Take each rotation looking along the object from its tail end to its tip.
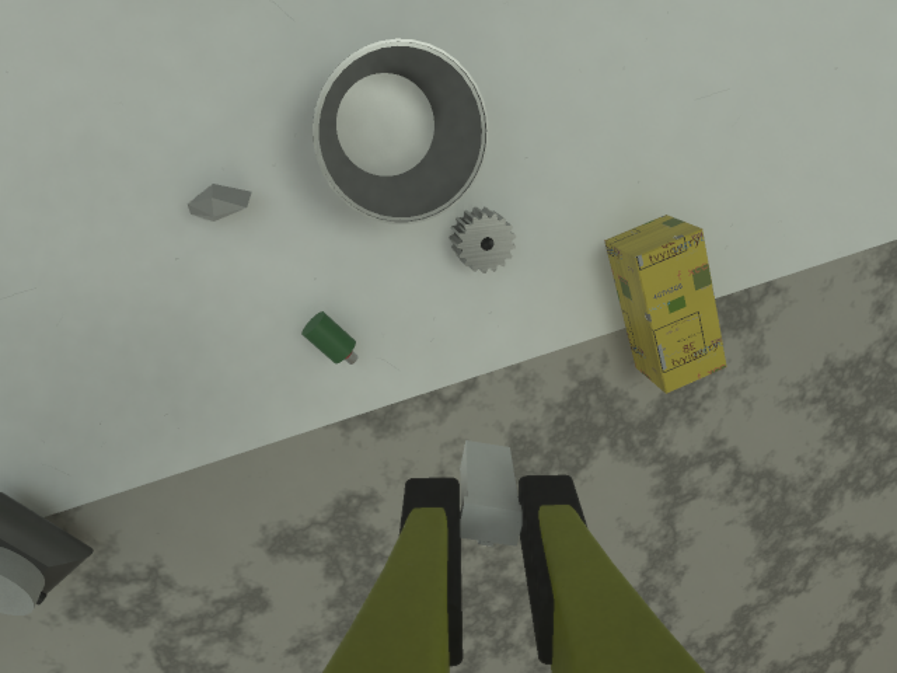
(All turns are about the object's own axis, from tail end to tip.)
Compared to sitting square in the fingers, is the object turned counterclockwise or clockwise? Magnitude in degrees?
clockwise, 12°
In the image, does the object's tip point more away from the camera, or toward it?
away
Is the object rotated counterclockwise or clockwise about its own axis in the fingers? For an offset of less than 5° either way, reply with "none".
clockwise
